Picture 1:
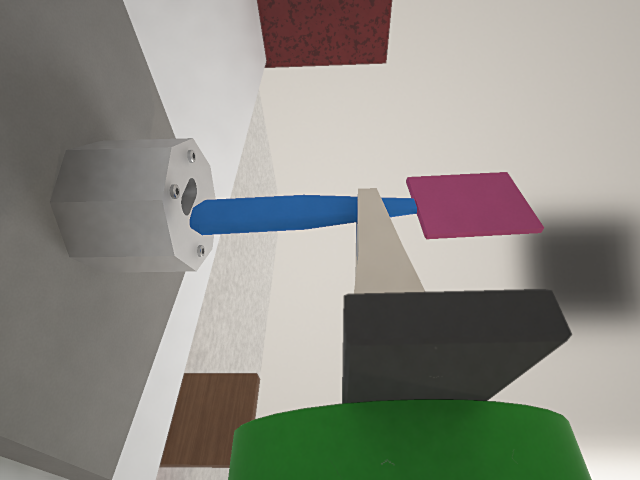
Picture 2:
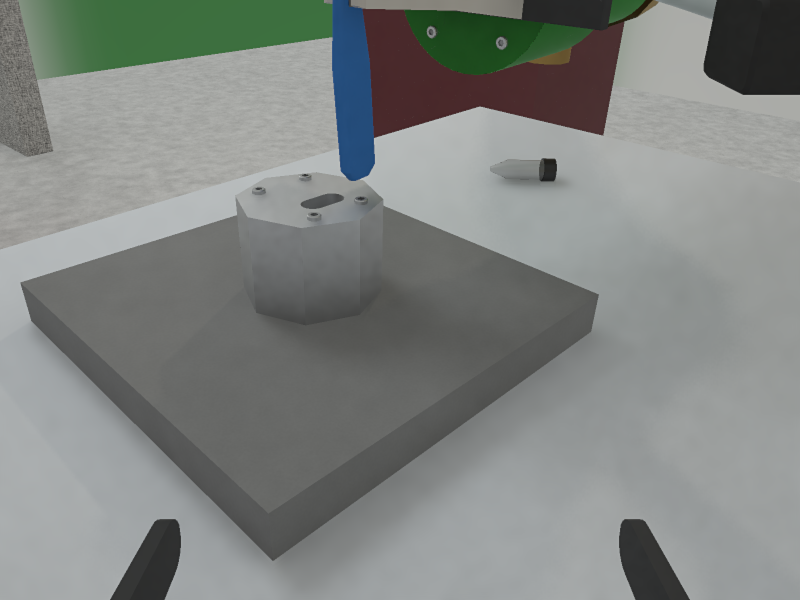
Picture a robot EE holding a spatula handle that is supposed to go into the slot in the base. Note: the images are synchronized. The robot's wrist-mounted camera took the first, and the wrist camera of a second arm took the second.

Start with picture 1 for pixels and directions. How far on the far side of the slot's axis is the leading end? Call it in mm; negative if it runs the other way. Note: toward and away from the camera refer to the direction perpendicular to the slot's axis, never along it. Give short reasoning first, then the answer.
Picture 1: leading end at x=192, y=217, slot at x=189, y=196
Picture 2: leading end at x=358, y=176, slot at x=322, y=201
Let g be the gap along the axis, d the offset away from picture 1's camera, and s the offset downward in picture 1
s ≈ 7.9 mm
In picture 1 it looks 0.6 mm out along the axis: 0.92 g + 0.38 d - 0.01 s = 0.6
In picture 2 it looks 13.4 mm across the axis (right is positive): -1.0 d + 0.03 s = 13.4
Solving: g = 6.2 mm, d = -13.2 mm
Answer: -13.2

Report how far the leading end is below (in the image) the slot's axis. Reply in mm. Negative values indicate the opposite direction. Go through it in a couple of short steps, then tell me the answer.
Leading end at x=192, y=217, slot at x=189, y=196
Gap along the axis ≈ 6.2 mm
Pushed straight in, it lands at x=175, y=218
Its miss has a component of 21.4 px toward the bottom of the picture
Scale that way ≈ 2.7 px/mm
Offset = 21.4 / 2.7 = 7.9 mm
Answer: 7.9

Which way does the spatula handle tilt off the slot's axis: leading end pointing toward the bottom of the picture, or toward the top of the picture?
down

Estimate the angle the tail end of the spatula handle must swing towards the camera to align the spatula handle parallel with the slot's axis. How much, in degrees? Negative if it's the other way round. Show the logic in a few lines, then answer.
If it were straight, the spatula handle would be seen about 68° from end-on
It's seen about 71° from end-on
Its tail end leans 71 - 68 = 3° further from the camera, so its leading end points nearer to the camera
Answer: 3

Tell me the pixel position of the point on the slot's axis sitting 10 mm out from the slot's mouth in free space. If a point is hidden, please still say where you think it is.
x=214, y=195

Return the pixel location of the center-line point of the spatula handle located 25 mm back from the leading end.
x=263, y=214

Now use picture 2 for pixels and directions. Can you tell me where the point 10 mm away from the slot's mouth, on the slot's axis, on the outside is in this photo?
x=321, y=174

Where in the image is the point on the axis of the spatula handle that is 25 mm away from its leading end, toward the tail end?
x=354, y=109

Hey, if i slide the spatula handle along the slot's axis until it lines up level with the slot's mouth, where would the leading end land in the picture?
x=358, y=192
